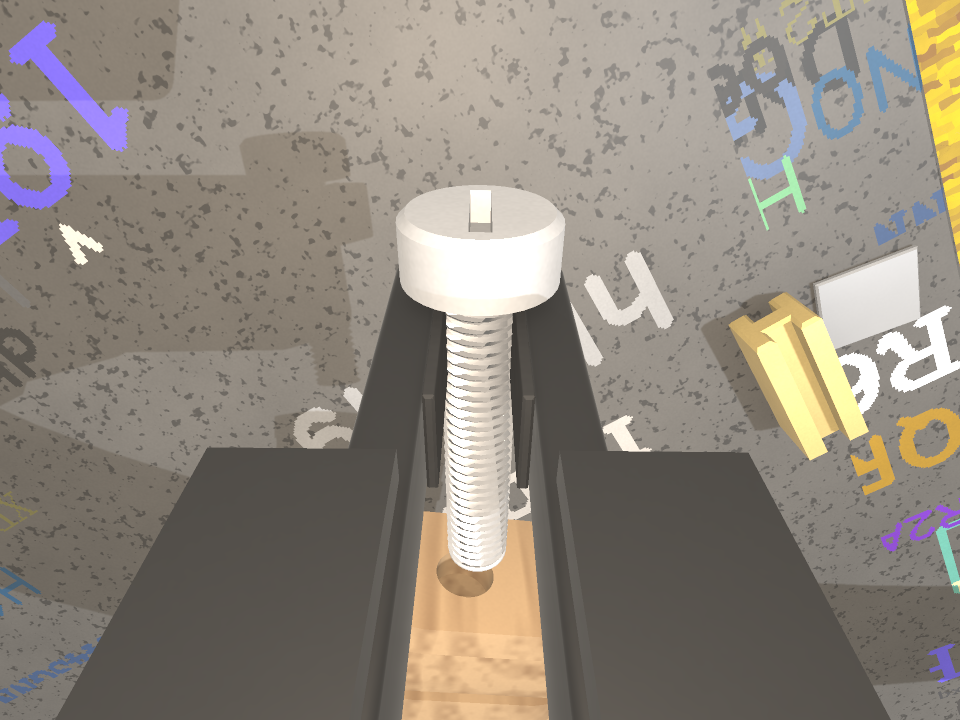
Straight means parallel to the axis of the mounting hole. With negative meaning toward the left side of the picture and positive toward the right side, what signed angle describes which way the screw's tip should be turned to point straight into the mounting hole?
-8.5°

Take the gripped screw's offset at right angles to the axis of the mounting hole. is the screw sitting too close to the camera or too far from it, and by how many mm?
too close to the camera, 6.3 mm

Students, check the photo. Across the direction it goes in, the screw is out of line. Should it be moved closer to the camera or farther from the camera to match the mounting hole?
Farther

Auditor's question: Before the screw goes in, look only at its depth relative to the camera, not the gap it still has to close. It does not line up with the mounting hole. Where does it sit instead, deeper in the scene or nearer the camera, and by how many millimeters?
Nearer the camera, 6.3 mm

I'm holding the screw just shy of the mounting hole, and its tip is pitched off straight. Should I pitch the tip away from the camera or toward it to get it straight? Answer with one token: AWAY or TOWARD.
TOWARD

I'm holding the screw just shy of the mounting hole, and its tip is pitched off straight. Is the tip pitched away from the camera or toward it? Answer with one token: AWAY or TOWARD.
AWAY

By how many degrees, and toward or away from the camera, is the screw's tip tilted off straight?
7.9 degrees, away from the camera.
